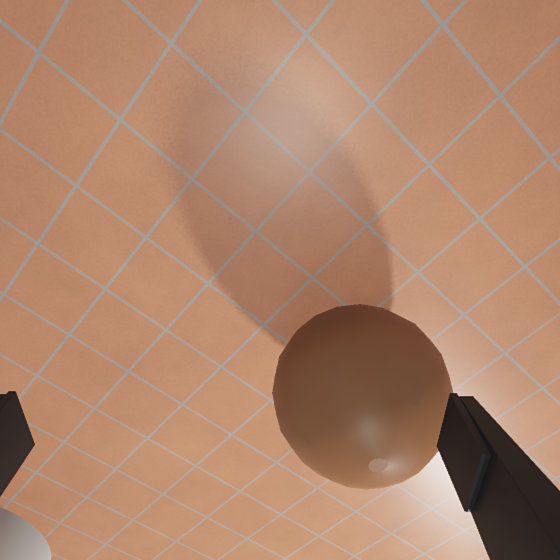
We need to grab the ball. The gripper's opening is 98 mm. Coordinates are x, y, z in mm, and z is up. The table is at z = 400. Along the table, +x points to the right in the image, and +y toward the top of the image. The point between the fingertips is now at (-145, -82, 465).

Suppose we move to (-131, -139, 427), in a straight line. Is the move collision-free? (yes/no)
no
